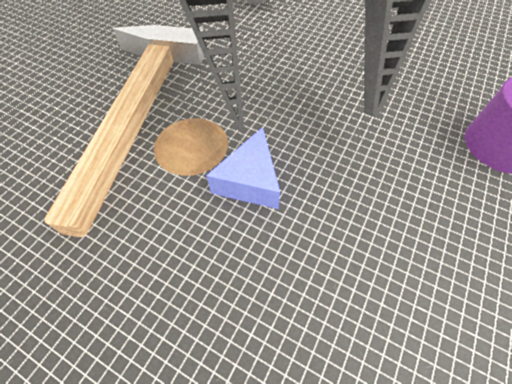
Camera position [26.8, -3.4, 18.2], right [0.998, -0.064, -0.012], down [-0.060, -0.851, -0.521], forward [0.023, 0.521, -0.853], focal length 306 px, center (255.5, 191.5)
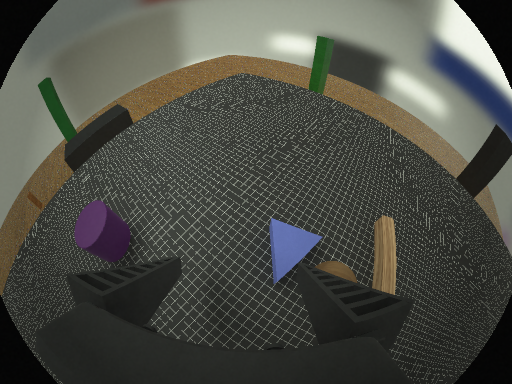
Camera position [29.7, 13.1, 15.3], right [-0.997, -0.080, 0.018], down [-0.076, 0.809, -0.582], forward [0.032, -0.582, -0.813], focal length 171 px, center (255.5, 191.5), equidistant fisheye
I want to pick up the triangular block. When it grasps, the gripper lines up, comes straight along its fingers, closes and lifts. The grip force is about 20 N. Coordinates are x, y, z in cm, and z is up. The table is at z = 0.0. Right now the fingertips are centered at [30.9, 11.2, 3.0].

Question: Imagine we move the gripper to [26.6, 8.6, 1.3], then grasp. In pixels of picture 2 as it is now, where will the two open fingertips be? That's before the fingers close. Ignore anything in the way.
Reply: [243, 247] and [337, 246]

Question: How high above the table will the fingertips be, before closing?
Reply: 1.3 cm

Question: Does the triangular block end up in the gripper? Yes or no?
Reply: Yes
